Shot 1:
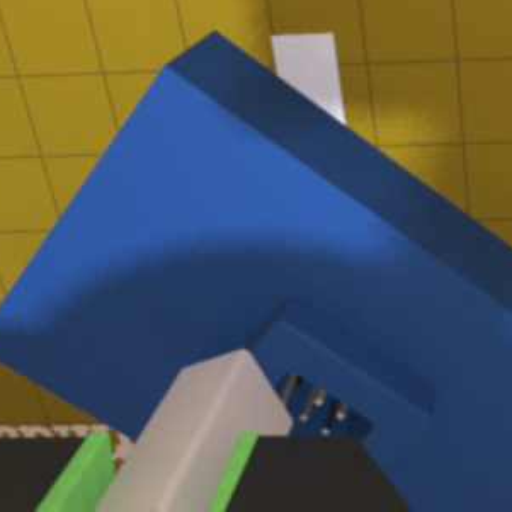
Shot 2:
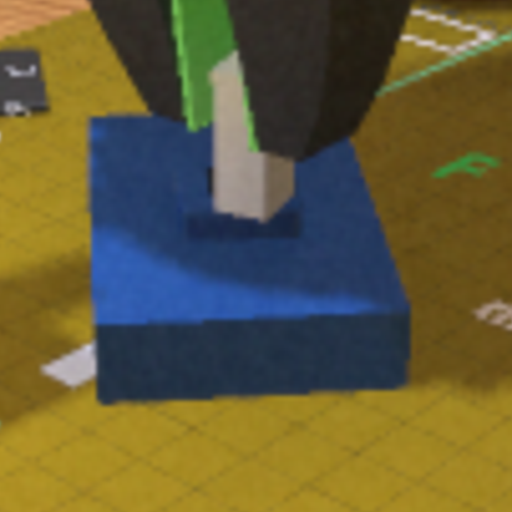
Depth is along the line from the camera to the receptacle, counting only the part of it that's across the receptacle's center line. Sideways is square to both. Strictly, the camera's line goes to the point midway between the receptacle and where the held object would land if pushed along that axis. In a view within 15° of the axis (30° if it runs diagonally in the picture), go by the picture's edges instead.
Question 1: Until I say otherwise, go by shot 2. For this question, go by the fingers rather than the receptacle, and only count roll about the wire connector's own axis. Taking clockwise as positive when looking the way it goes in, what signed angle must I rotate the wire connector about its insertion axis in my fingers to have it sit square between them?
23°

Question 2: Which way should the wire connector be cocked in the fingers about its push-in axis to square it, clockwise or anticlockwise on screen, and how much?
clockwise, 23°

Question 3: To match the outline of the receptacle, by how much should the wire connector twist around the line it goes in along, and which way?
Anticlockwise, 29°.

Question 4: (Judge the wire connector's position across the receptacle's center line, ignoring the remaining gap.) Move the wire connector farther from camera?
Yes

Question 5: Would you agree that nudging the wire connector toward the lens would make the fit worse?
Yes

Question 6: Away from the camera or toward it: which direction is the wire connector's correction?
Away from the camera.

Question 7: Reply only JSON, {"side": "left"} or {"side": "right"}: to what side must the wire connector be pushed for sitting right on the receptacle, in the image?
{"side": "left"}
